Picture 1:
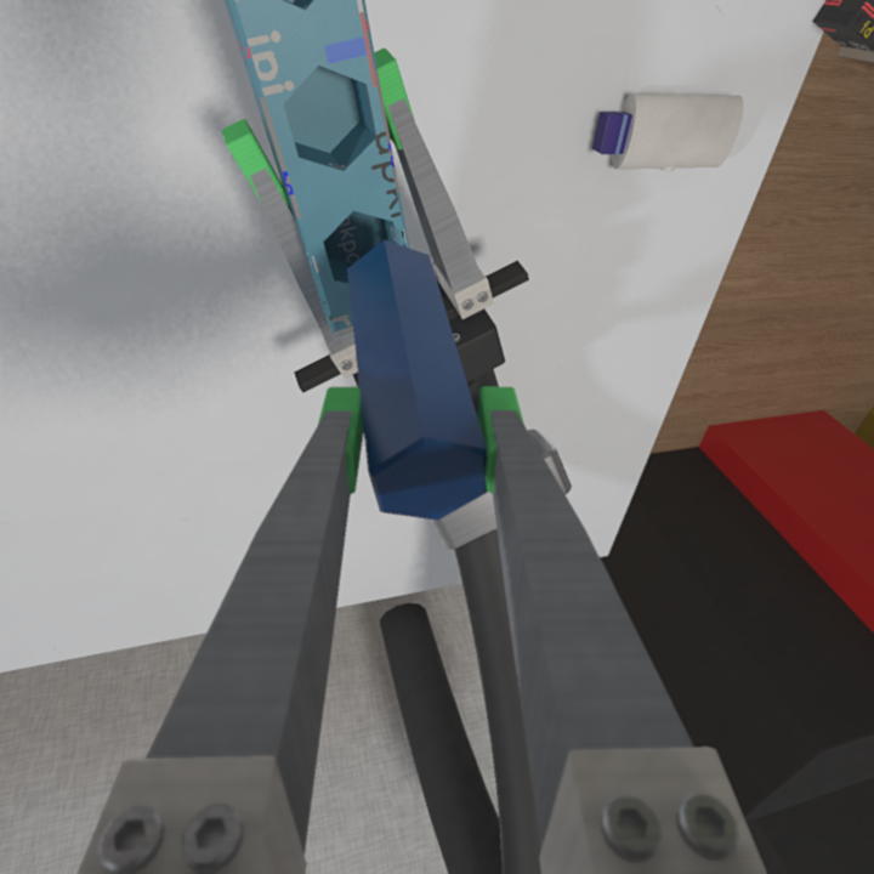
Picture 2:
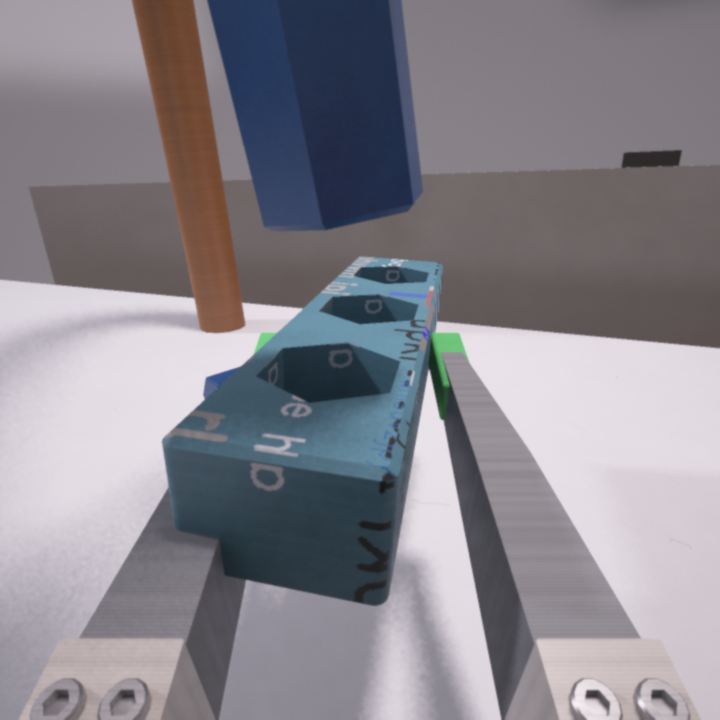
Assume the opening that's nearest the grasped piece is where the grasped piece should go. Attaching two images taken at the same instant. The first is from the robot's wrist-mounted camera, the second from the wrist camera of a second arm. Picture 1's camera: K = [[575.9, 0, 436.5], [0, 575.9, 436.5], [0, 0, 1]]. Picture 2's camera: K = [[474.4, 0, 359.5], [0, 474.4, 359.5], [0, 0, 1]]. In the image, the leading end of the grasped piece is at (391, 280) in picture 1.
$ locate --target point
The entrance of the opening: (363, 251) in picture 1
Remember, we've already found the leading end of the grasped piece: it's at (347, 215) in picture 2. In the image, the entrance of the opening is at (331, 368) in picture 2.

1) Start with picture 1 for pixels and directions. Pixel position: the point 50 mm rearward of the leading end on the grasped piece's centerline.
(409, 373)

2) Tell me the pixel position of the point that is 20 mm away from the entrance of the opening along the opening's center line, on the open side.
(377, 273)

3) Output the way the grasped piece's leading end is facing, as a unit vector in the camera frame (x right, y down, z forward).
[-0.16, -0.72, 0.68]

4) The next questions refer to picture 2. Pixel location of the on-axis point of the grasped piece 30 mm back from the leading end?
(314, 29)

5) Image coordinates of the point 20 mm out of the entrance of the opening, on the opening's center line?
(332, 276)

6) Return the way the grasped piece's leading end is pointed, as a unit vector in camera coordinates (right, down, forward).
[0.17, 0.90, 0.41]

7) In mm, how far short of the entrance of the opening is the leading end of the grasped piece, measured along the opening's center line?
31.7 mm

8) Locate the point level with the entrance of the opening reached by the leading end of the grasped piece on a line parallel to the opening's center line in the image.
(343, 366)

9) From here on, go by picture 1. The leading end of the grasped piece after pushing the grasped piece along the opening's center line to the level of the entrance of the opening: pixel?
(367, 245)

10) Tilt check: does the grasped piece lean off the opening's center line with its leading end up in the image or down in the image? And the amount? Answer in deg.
up, 5°

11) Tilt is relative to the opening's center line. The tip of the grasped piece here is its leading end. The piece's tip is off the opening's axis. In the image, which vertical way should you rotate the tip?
Down

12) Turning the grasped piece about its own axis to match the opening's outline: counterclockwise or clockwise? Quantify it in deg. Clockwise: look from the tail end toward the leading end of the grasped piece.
counterclockwise, 1°

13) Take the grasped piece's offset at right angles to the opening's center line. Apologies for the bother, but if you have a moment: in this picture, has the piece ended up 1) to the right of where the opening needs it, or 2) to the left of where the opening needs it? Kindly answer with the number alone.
1

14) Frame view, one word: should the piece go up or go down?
down

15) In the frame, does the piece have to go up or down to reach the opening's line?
It has to go down in the frame.

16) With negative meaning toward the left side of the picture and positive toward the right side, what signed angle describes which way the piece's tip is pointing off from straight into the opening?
+11°

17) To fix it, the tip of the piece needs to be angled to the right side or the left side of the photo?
It needs to be angled to the left side.

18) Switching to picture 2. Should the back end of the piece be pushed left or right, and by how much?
Right, 12°

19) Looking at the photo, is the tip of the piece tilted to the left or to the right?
To the right.

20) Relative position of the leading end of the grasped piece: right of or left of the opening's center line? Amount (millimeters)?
right, 2.6 mm

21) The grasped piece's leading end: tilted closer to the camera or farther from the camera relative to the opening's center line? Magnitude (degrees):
farther, 1°
